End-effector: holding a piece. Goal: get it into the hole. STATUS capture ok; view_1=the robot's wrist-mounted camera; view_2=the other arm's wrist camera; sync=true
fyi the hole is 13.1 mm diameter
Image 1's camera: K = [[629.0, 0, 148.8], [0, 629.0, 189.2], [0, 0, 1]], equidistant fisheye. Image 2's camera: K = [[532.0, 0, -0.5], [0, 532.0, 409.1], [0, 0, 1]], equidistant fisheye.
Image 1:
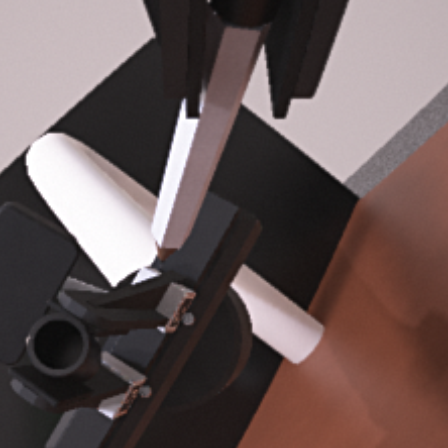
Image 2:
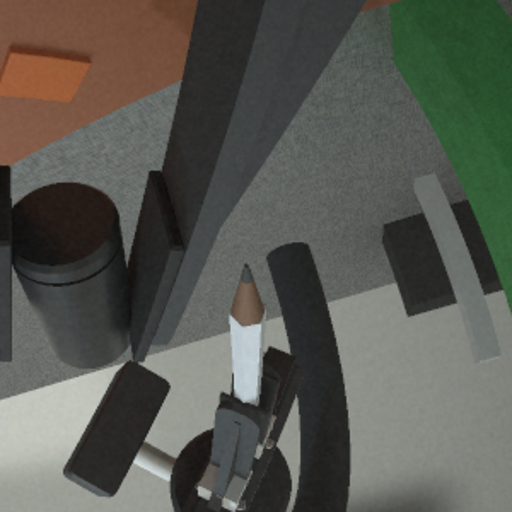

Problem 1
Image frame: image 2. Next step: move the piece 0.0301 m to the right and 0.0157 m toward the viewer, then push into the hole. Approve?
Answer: No. That move goes the wrong way. Tilt the piece's back end 8° to the left and 4° toward the viewer, pivoting on its leading end. Shift the piece 0.0301 m to the left and 0.0157 m toward the viewer. Then slide it straight in.
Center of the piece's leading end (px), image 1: (160, 261)
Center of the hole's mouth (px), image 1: (58, 344)
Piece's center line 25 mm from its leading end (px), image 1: (173, 223)
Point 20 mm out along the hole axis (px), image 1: (43, 333)
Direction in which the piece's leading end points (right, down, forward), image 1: [-0.10, 0.45, 0.89]
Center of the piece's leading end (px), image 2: (246, 265)
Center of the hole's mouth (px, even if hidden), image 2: (89, 329)
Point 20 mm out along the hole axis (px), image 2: (101, 372)
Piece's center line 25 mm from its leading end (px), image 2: (247, 320)
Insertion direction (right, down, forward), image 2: [-0.28, -0.34, -0.90]
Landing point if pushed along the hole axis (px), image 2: (246, 263)
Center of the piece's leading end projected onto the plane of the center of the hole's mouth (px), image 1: (160, 262)
